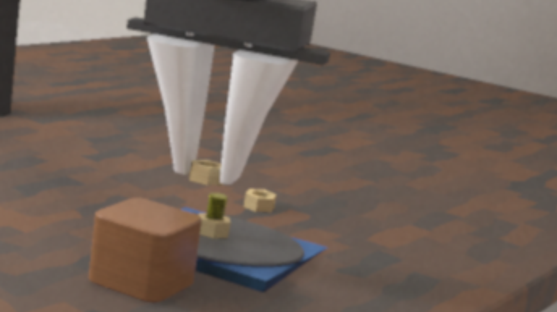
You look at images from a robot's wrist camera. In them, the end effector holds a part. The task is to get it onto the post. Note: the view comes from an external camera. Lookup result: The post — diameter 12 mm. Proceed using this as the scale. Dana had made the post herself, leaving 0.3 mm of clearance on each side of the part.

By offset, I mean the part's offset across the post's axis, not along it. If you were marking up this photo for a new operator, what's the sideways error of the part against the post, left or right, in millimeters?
Left, 9 mm
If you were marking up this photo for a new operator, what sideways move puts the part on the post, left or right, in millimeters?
Right, 9 mm
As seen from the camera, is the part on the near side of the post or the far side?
near
